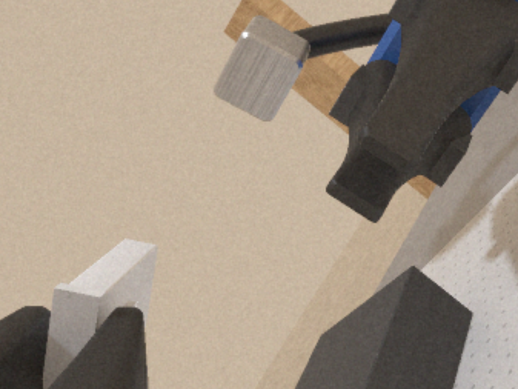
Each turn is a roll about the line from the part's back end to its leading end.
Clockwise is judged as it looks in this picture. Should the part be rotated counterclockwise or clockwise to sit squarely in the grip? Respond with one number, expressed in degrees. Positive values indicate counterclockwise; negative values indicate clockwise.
11
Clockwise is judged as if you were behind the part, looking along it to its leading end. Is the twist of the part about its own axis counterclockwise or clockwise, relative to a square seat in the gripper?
clockwise
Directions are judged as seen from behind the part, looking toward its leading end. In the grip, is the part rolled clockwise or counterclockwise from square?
clockwise
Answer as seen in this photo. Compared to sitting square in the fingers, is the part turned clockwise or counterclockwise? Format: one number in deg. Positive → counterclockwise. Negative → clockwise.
-11
